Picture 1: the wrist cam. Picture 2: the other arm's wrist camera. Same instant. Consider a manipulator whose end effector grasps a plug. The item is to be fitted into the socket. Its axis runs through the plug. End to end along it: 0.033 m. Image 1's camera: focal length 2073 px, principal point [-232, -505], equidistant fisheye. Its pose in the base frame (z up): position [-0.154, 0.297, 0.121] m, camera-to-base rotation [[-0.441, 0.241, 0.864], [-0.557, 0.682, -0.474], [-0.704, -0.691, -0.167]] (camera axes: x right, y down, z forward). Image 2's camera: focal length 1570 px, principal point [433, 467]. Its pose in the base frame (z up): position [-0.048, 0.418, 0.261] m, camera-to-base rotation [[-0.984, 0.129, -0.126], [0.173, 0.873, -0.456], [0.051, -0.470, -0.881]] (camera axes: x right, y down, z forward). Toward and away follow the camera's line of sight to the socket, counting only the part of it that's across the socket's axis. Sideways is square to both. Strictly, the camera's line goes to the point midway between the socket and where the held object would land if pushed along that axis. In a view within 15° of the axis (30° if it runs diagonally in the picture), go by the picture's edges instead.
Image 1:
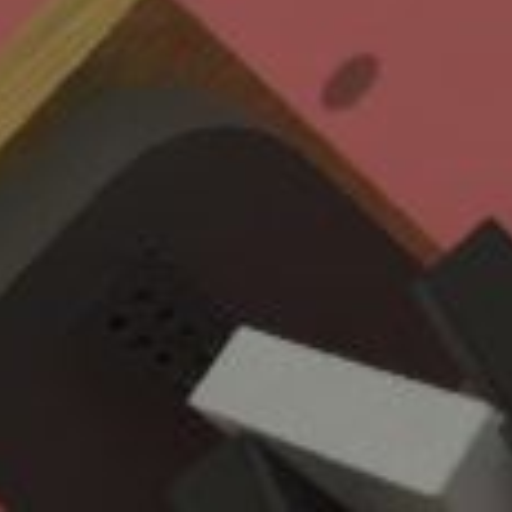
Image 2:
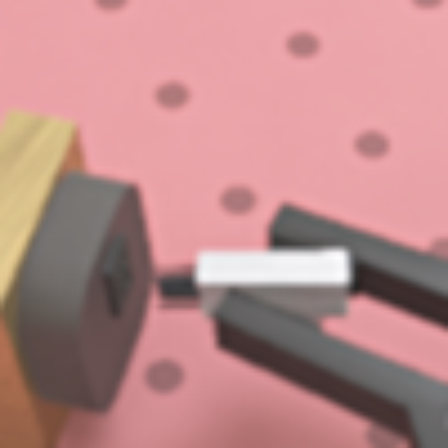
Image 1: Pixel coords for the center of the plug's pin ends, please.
[201, 381]

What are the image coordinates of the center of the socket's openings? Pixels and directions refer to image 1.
[165, 340]

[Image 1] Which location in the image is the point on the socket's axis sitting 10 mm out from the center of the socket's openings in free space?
[220, 399]

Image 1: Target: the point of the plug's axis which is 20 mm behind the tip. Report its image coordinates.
[378, 447]

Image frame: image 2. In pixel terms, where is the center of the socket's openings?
[122, 277]

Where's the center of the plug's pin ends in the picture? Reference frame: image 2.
[155, 287]

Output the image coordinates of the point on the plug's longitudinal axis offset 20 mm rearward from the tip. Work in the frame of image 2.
[273, 286]

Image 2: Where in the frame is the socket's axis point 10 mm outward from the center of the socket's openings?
[179, 289]

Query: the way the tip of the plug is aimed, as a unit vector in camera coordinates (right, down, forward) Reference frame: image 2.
[-1.00, 0.02, -0.06]

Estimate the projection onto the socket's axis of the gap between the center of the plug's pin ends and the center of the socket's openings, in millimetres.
5.8

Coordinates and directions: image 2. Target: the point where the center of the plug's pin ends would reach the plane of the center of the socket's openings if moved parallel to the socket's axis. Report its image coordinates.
[123, 280]

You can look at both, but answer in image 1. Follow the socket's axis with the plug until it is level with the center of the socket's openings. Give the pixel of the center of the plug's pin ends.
[169, 348]

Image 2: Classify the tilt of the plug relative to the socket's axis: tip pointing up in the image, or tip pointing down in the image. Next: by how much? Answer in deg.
13° down

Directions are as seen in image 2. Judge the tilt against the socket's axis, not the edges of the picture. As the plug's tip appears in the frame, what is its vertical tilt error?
Tip tilted down

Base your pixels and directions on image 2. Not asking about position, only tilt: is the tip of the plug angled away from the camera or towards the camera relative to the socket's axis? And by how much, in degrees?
8° towards

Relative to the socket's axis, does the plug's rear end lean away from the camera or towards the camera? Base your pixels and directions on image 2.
Away
